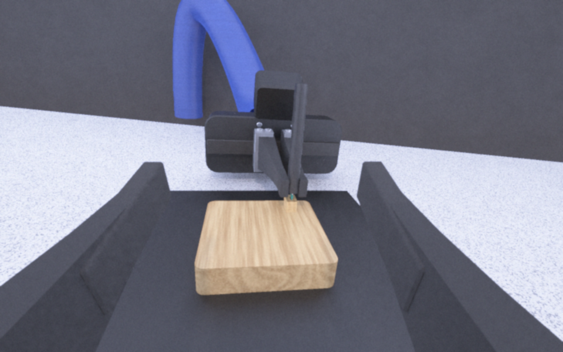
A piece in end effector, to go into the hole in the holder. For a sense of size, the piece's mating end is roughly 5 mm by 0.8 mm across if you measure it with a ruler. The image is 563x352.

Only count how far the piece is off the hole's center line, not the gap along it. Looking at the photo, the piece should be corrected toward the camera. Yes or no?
No

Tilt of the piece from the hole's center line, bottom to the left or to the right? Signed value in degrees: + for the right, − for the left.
0.0

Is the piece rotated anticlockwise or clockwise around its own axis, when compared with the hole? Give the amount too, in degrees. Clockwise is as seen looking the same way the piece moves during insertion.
Unclear from this view: probably between 15.0° clockwise and 51.0° anticlockwise. A closer look or another angle would help.

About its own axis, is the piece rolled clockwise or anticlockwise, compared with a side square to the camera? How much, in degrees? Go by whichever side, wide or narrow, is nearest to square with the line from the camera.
Unclear from this view: somewhere between 27.0° clockwise and 39.0° anticlockwise. I'd look again from closer, or from another side.

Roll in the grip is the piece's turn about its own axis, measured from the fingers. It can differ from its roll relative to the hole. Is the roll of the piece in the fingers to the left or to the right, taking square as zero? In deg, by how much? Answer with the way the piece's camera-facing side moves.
Unclear from this view: probably between 17.0° left and 49.0° right. A closer look or another angle would help.
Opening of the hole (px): (290, 198)
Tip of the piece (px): (291, 198)
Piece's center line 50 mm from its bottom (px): (297, 127)
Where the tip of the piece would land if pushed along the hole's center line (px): (291, 199)
